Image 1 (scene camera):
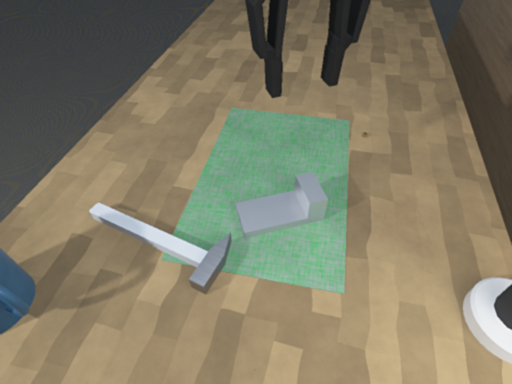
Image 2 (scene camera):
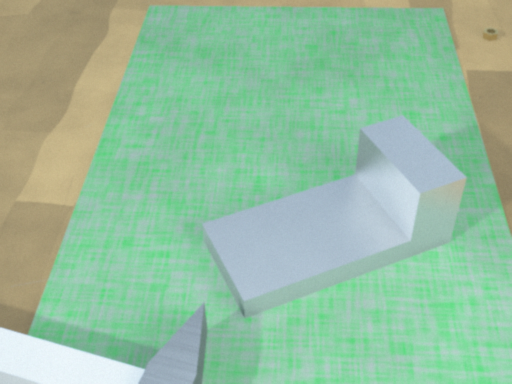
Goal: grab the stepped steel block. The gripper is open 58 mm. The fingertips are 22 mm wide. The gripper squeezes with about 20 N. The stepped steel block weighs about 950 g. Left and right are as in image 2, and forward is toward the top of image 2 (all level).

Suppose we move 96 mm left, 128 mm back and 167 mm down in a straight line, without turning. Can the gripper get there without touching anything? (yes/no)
no
